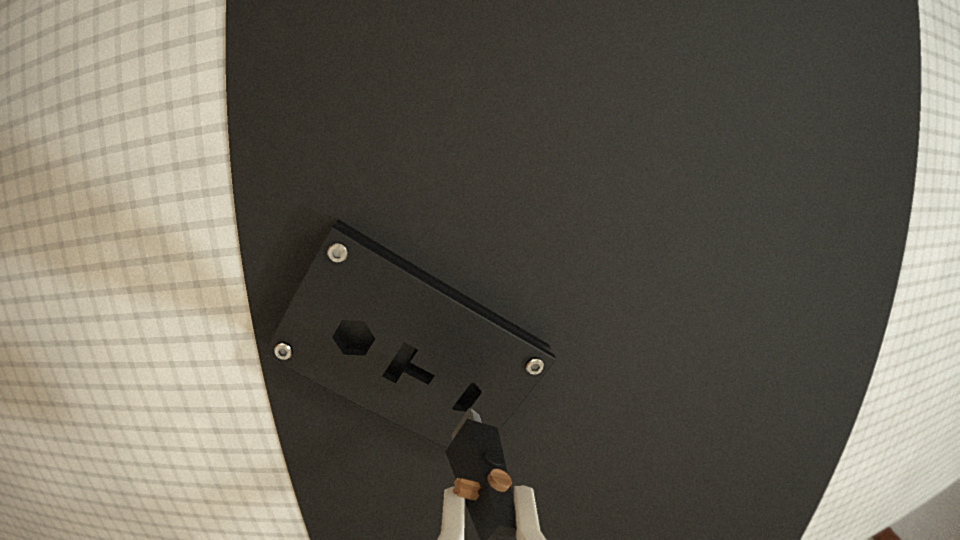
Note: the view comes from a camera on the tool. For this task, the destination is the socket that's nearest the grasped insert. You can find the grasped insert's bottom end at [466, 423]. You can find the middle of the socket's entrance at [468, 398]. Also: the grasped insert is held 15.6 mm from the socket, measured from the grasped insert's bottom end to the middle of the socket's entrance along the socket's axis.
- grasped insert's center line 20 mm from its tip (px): [479, 468]
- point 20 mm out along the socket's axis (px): [473, 434]
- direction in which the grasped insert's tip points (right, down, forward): [-0.21, -0.38, 0.90]
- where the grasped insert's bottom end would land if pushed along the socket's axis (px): [462, 396]

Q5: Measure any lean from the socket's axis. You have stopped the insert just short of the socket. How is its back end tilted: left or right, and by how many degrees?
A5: Right, 5°

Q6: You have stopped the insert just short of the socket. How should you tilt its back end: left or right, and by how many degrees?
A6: Left, 5°

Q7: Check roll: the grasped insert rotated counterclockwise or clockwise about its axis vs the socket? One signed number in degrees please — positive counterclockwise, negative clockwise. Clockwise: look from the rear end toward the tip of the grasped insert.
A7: 5

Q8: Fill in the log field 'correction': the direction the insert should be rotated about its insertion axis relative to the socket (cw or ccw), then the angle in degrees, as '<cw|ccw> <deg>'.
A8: cw 5

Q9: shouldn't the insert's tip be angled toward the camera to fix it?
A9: no

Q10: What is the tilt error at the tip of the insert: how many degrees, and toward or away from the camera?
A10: 5° toward the camera
